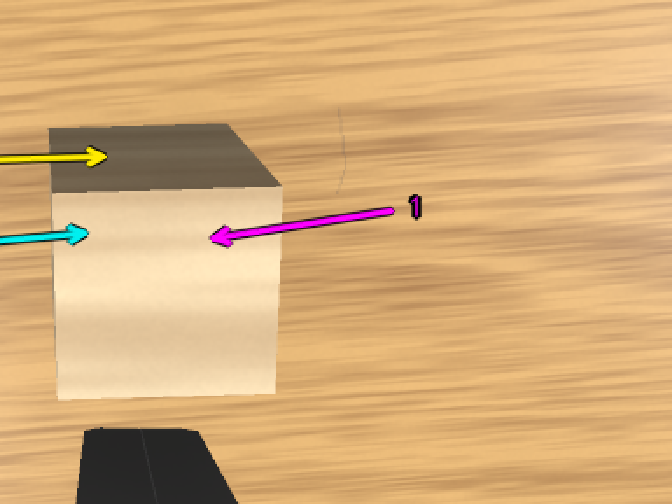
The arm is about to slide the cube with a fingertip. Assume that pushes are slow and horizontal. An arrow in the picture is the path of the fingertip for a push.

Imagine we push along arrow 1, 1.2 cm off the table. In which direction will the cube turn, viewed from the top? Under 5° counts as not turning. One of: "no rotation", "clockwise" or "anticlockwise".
no rotation
